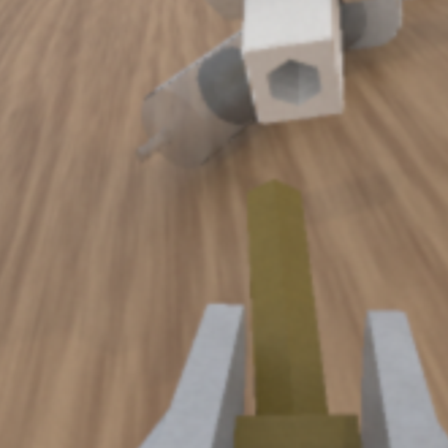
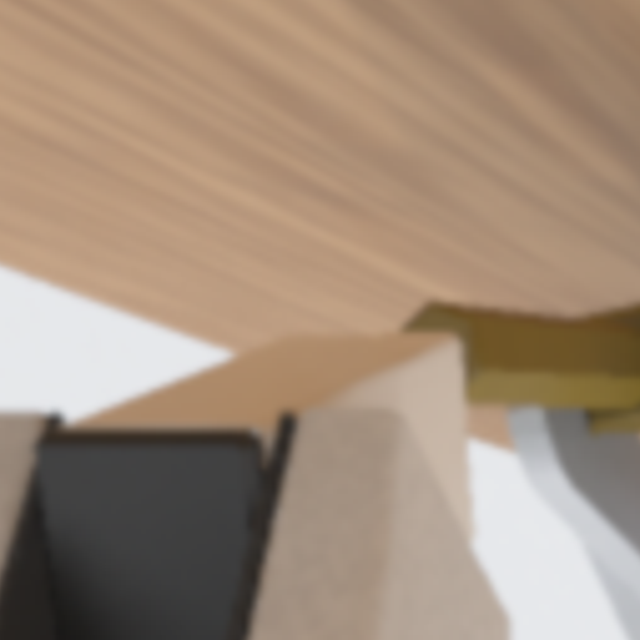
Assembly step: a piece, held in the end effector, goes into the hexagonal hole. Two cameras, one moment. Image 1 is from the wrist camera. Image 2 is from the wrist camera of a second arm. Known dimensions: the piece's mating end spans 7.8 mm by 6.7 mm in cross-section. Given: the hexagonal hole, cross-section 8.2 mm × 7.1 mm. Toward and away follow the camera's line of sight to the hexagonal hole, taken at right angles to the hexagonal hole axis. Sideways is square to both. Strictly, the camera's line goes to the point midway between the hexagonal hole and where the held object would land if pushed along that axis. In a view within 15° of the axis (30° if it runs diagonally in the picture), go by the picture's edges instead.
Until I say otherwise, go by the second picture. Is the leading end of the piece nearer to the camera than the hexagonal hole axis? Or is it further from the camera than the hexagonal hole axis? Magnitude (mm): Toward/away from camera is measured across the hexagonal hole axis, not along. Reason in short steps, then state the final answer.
The second picture: tip at (437, 352), hexagonal hole at (377, 440)
The first picture: tip at (273, 203), hexagonal hole at (294, 82)
Let g be the gap along the axis, d the offset away from the second picture's camera, and s the offset downward in the second picture
s ≈ -3.3 mm
In the second picture it looks 6.9 mm out along the axis: 0.4 g - 0.92 d - 0.03 s = 6.9
In the first picture it looks 14.9 mm out along the axis: 0.61 g - 0.22 d - 0.76 s = 14.9
Solving: g = 20.9 mm, d = 1.7 mm
=> Further, 1.7 mm
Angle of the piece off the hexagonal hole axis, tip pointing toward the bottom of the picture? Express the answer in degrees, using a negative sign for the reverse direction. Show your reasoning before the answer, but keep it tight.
Tip at (437, 352)
30 mm back along its center line: (581, 362)
If it were straight, that would be at (549, 297)
The difference has a component of 72.1 px toward the bottom of the picture
At about 11.74 px/mm, that's 72.1 / 11.74 = 6.1 mm
Its tail end leans asin(6.1 / 30) = 12° that way, so its tip points toward the top of the picture
=> -12
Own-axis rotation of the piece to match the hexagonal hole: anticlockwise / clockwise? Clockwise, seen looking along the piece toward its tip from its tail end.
Anticlockwise
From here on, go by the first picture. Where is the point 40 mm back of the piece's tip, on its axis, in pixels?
(292, 433)
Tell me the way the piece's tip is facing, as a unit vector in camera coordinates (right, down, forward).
[0.00, -0.55, 0.83]
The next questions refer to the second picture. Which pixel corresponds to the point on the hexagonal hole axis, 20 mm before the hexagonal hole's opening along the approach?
(474, 385)
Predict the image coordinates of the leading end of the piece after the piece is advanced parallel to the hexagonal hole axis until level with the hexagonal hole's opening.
(330, 405)
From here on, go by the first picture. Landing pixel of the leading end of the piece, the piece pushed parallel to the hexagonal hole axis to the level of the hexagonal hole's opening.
(275, 98)
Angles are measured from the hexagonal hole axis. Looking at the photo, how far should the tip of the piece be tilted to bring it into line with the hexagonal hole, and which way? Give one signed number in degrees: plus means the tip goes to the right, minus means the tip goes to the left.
3°
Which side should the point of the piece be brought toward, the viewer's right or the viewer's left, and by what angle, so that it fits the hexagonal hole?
The viewer's right, 3°
